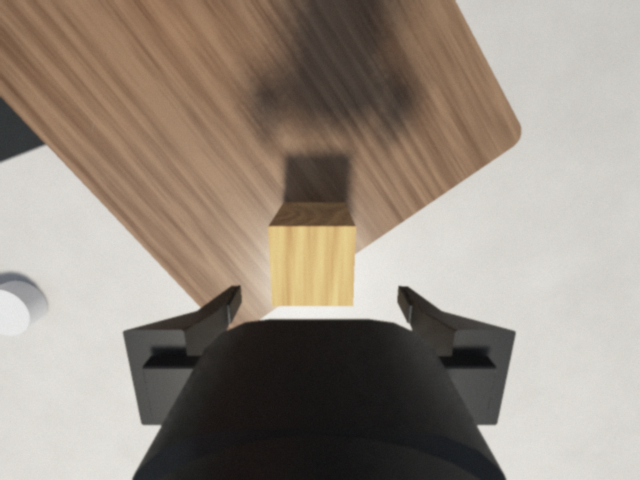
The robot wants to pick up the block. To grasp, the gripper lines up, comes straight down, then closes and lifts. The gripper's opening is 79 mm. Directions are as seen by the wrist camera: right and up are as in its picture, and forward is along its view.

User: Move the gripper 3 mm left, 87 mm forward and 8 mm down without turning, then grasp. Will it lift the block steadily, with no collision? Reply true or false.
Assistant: true

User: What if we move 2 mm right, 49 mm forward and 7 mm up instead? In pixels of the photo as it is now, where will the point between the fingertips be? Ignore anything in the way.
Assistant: [322, 270]

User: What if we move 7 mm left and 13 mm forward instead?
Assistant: [307, 289]

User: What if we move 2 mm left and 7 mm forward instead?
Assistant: [316, 291]

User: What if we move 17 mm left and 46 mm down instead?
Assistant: [285, 383]

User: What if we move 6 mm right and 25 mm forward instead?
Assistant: [329, 286]

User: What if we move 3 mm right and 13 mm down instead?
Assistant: [326, 318]

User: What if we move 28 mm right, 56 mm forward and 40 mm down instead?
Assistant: [360, 338]

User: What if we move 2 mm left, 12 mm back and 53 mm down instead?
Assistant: [315, 410]
